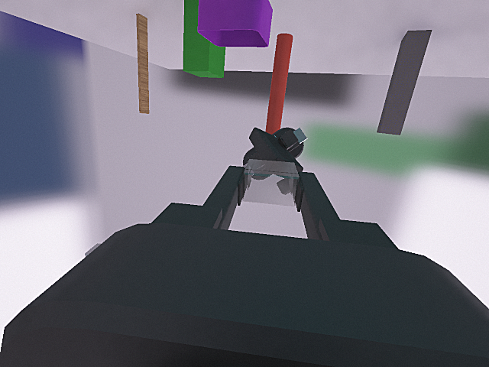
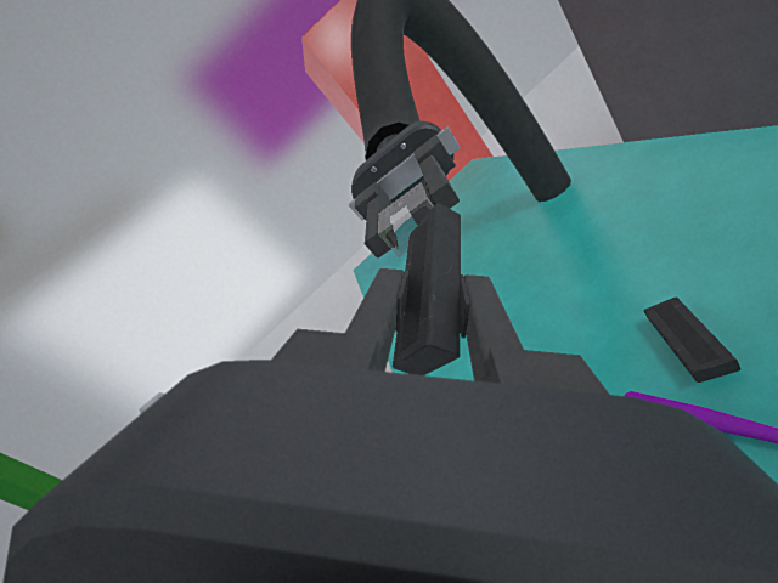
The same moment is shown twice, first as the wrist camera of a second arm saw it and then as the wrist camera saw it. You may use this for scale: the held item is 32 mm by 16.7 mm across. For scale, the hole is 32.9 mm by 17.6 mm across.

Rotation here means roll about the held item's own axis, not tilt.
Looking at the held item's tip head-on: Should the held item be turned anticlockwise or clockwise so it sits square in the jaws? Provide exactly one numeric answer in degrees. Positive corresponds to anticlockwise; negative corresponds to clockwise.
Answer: -30

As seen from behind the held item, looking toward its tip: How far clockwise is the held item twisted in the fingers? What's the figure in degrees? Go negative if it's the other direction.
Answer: +30

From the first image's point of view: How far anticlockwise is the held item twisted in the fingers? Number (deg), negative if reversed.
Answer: +30
